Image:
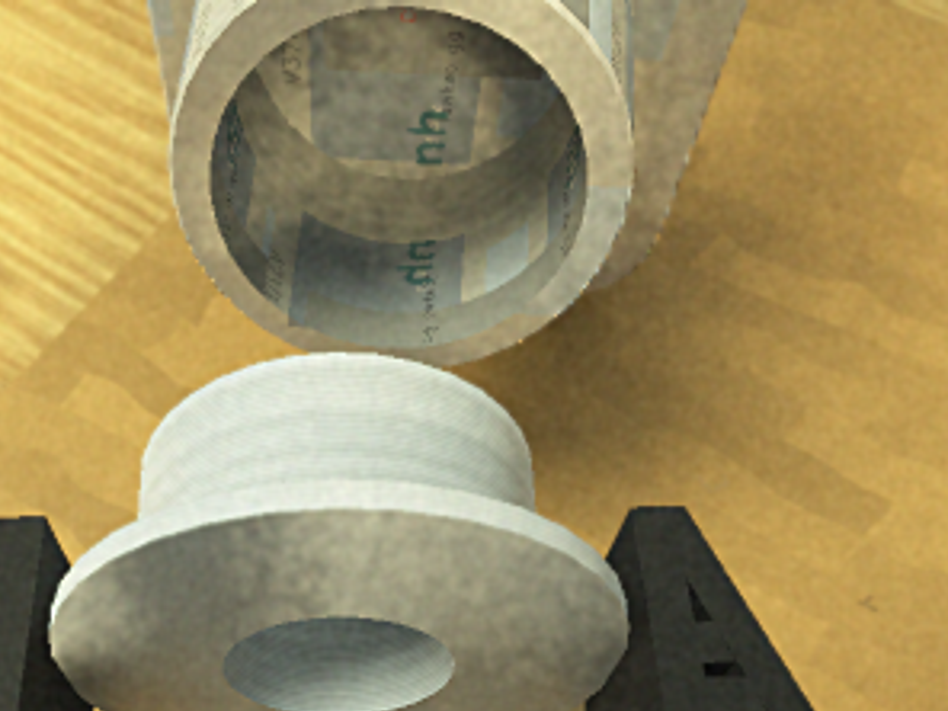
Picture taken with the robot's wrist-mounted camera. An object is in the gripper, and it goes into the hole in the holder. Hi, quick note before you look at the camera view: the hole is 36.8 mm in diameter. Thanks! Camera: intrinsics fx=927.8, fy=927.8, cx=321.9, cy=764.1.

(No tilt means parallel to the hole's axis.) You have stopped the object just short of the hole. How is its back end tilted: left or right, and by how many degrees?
Right, 6°

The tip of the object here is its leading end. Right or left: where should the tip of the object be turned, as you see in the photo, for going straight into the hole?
right

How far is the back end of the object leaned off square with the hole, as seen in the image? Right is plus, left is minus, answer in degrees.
6°

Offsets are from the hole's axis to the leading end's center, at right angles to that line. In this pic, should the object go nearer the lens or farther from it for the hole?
Nearer

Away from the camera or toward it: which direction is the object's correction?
Toward the camera.

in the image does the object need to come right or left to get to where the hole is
right

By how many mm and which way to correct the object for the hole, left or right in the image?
2.7 mm right
